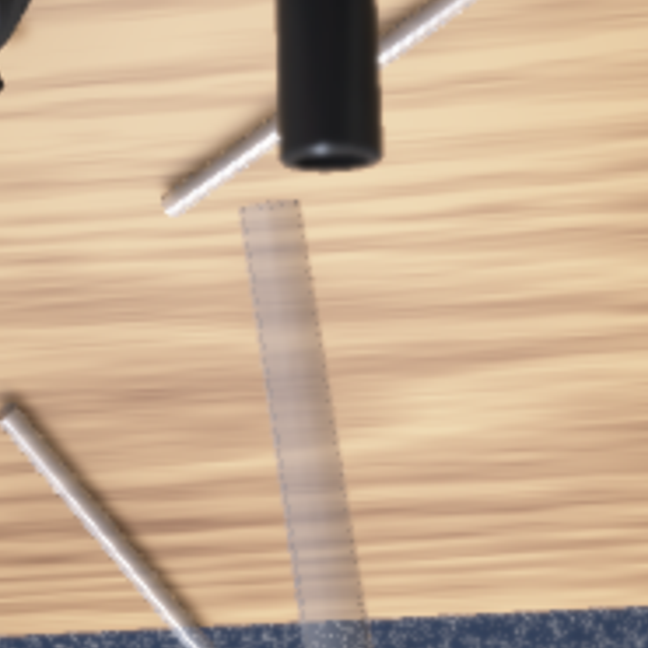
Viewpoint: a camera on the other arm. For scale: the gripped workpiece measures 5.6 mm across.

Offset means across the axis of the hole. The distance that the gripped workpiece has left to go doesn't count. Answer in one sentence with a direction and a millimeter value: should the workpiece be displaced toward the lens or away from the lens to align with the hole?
It should be displaced 10 mm toward the lens.
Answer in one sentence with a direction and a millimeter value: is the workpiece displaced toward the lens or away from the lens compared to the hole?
It is displaced 10 mm away from the lens.
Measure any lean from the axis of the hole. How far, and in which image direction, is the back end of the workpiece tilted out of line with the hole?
8° to the right
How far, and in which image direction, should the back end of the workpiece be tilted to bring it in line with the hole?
8° to the left
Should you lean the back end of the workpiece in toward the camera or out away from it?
toward
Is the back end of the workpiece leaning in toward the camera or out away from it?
away
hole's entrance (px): x=331, y=162
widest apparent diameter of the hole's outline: 77 px
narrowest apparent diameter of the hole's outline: 17 px
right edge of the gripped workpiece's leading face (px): x=300, y=199
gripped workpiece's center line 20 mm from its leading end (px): x=305, y=436
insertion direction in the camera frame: [-0.03, -0.94, 0.35]
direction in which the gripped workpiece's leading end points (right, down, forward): [-0.17, -0.95, 0.26]
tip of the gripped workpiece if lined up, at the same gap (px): x=331, y=181
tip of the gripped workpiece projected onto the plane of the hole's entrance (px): x=268, y=187
